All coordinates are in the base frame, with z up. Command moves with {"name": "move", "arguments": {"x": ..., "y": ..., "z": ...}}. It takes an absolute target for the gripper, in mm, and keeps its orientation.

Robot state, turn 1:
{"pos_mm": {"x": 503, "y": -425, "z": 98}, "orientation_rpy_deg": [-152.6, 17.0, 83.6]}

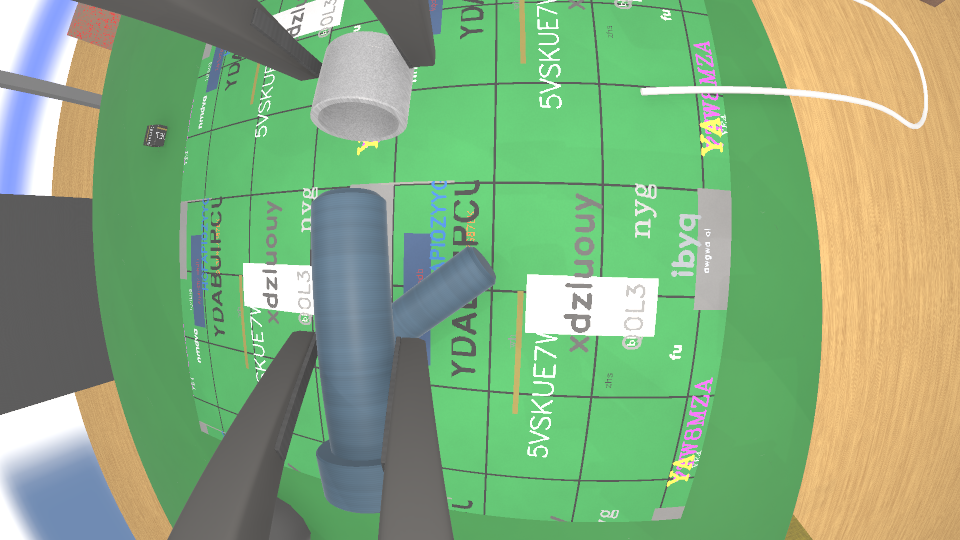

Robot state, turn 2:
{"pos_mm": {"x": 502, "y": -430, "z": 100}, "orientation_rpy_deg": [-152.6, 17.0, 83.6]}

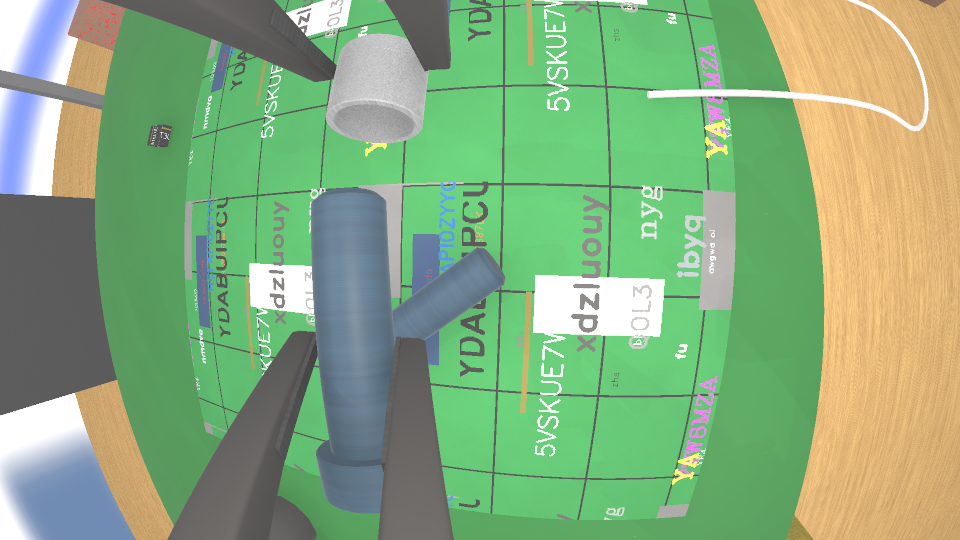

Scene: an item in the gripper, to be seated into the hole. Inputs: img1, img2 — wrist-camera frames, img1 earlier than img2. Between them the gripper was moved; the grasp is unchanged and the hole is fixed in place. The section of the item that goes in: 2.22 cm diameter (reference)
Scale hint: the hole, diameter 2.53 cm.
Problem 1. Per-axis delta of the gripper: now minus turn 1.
{"x": -1, "y": -5, "z": 2}

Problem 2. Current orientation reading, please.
[-152.6, 17.0, 83.6]

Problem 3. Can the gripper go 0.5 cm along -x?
{"name": "move", "arguments": {"x": 497, "y": -430, "z": 100}}
